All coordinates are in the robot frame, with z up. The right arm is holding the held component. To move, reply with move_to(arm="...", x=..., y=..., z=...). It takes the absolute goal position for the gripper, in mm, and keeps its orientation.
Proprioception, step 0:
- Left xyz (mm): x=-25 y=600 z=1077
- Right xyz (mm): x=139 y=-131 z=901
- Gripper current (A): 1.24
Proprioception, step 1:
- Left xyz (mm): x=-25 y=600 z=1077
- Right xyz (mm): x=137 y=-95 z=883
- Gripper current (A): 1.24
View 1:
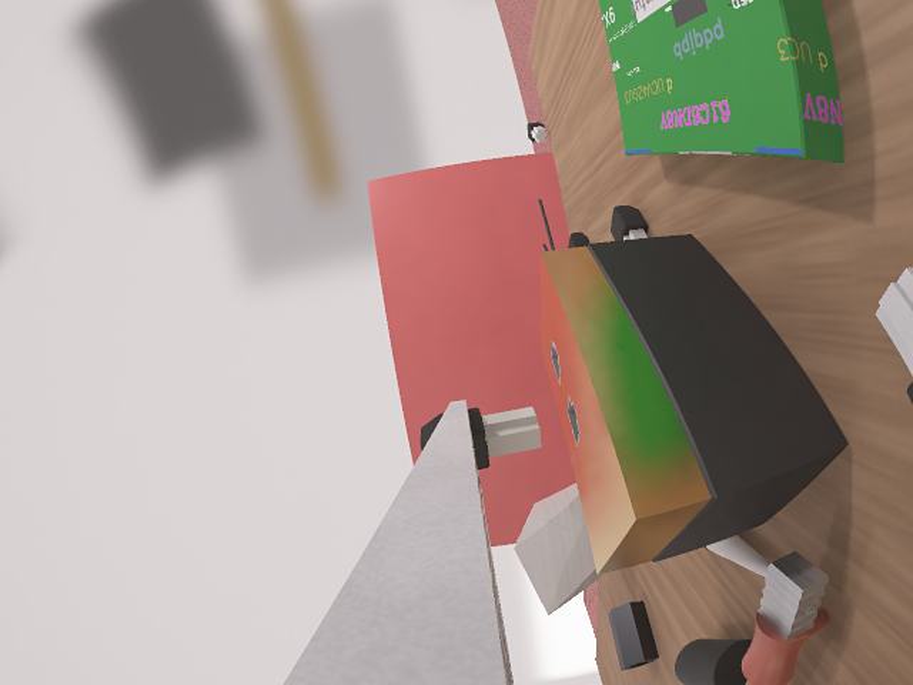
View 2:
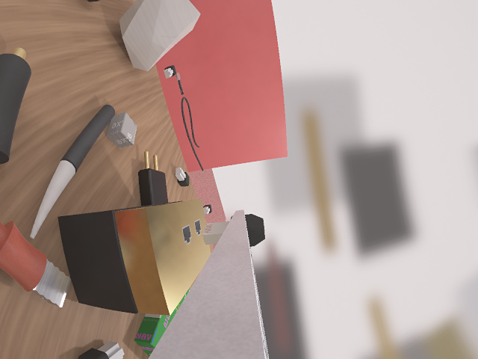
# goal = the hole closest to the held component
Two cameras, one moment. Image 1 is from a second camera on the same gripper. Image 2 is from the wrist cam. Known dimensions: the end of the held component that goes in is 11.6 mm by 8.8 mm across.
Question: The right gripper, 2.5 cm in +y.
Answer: move_to(arm="right", x=137, y=-70, z=883)
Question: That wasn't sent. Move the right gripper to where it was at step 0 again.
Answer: move_to(arm="right", x=139, y=-131, z=901)
